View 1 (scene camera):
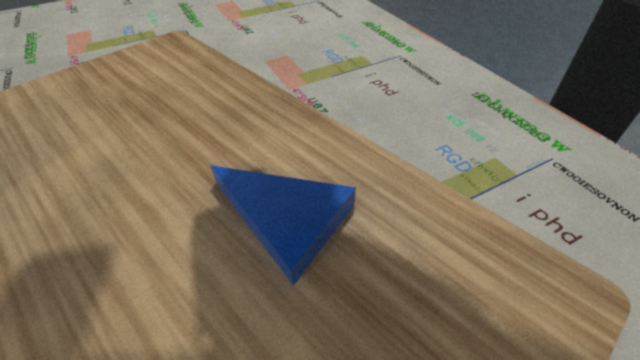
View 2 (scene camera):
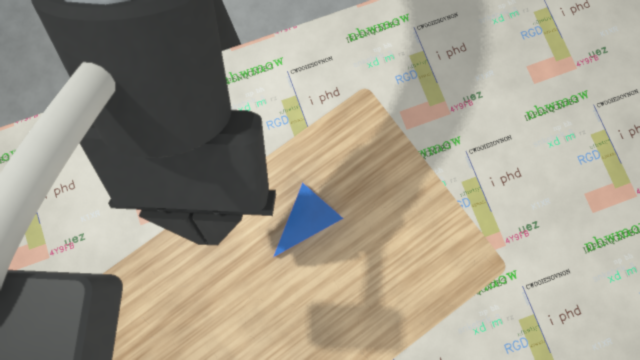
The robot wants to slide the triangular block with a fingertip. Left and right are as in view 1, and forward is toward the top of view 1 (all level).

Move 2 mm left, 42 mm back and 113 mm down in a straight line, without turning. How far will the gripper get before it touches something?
All the way
